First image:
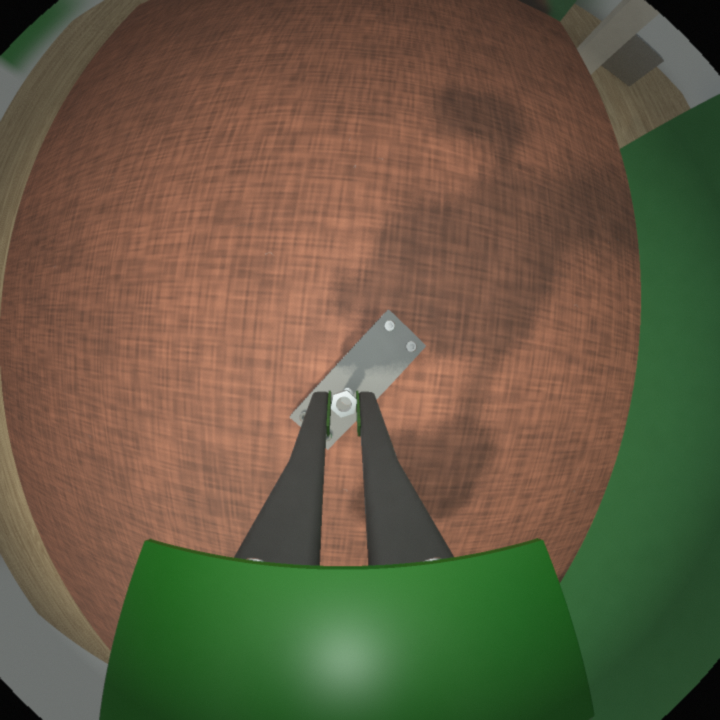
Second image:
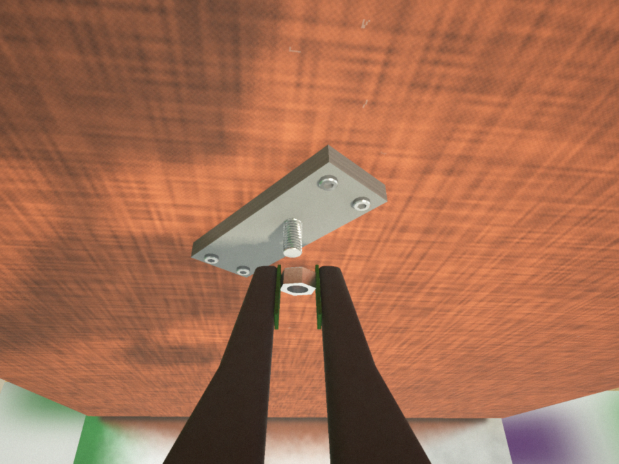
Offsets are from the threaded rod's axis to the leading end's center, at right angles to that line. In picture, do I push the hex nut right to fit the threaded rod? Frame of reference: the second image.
No

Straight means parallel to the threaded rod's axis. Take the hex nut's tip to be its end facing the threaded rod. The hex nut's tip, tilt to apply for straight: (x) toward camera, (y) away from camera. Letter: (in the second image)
y

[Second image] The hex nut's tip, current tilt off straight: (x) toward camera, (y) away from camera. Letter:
x
